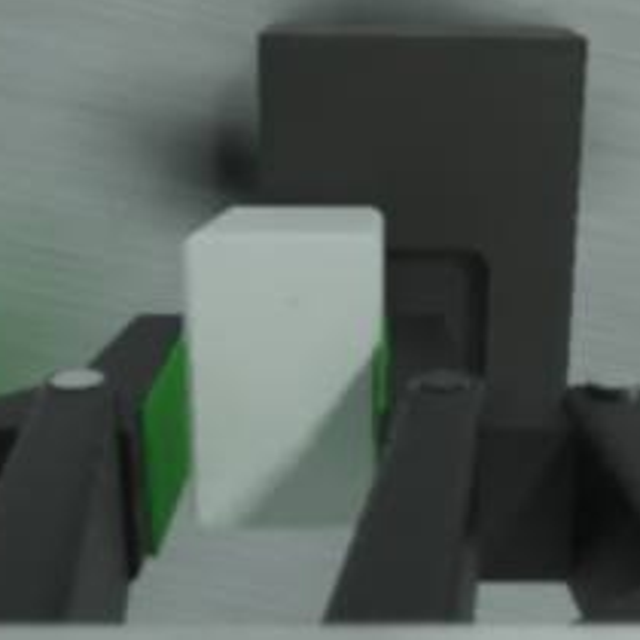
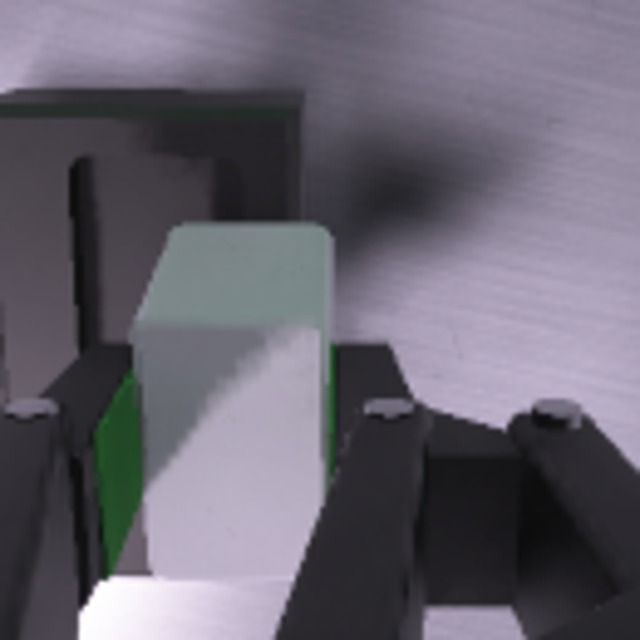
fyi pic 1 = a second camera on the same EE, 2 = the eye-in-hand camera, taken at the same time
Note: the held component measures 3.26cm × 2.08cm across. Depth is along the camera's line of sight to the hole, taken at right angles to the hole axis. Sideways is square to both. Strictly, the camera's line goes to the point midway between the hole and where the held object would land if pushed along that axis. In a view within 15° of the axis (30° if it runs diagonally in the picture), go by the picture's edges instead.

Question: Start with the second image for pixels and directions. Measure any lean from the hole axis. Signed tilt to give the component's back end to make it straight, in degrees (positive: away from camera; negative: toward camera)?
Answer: -6°
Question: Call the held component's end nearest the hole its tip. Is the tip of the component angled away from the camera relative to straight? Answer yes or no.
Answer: no
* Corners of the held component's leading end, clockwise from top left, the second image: (176, 229), (325, 229), (326, 443), (189, 443)
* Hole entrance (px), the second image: (158, 286)
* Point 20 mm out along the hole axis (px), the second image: (135, 326)
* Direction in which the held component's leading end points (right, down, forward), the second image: [0.00, -0.43, 0.90]
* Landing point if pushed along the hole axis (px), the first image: (305, 324)
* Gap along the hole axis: 3 mm
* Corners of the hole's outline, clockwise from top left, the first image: (317, 247), (489, 249), (480, 490), (318, 488)
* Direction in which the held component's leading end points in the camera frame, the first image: [0.00, -0.21, 0.98]
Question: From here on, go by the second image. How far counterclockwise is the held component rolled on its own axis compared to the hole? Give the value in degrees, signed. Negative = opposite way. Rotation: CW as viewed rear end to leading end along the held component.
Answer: 1
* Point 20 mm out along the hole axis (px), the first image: (402, 426)
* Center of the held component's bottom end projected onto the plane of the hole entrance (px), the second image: (255, 335)
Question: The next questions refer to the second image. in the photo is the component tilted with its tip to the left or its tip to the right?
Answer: left
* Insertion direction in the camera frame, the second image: [0.00, -0.32, 0.95]
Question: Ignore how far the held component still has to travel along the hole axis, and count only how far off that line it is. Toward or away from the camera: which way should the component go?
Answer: Toward the camera
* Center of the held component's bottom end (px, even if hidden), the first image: (304, 331)
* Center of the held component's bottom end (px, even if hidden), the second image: (254, 340)
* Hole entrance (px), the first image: (401, 372)
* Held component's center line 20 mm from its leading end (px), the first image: (292, 361)
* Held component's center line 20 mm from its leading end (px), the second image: (243, 406)
